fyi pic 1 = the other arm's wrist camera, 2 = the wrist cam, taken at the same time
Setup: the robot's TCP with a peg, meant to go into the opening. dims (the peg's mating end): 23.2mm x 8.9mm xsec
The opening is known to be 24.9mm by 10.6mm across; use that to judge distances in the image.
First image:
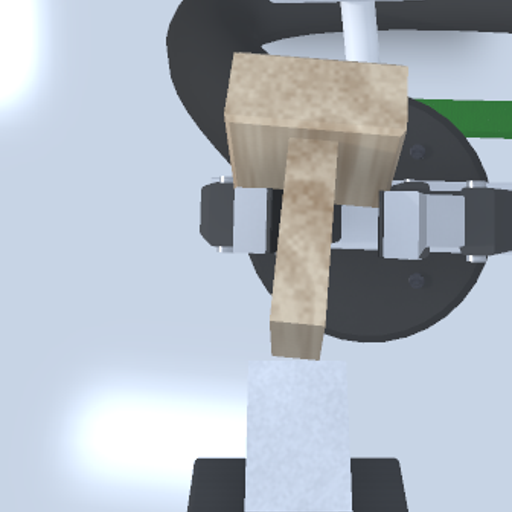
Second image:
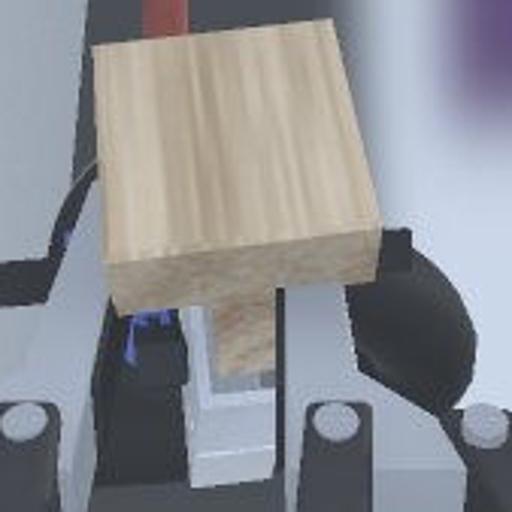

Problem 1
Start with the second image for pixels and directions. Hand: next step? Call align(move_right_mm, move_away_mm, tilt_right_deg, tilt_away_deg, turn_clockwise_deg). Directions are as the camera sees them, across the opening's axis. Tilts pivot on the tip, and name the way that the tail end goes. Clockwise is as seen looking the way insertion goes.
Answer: align(-0.1, 0.7, 5, 1, 0)
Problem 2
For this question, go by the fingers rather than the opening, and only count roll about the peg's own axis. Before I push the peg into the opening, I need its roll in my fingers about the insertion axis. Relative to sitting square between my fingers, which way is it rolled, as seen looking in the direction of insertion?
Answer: Counterclockwise
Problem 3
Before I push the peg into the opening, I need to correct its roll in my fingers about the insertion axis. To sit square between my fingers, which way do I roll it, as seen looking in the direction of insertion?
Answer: Clockwise
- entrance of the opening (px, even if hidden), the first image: (296, 382)
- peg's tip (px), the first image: (296, 342)
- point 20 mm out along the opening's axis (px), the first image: (295, 267)
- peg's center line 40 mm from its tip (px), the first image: (314, 140)
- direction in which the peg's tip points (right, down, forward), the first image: [-0.10, 0.86, -0.50]
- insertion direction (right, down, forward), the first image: [0.00, 0.86, -0.51]
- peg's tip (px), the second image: (238, 302)
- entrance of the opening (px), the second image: (235, 317)
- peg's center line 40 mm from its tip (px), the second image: (229, 165)
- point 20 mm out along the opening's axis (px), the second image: (244, 258)
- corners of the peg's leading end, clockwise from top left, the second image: (202, 241), (256, 234), (276, 369), (218, 377)
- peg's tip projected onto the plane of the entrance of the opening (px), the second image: (235, 321)
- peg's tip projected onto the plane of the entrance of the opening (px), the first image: (296, 382)
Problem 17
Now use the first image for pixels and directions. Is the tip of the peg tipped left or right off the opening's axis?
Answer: left
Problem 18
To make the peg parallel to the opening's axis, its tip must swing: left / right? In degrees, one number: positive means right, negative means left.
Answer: +5.6
